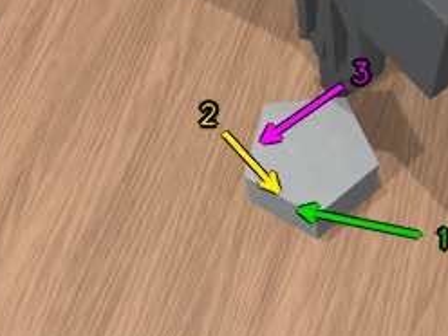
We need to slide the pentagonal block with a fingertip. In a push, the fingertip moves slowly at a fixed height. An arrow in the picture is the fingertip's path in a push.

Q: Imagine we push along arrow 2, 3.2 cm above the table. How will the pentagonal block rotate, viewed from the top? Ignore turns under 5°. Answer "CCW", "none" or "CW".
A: CCW
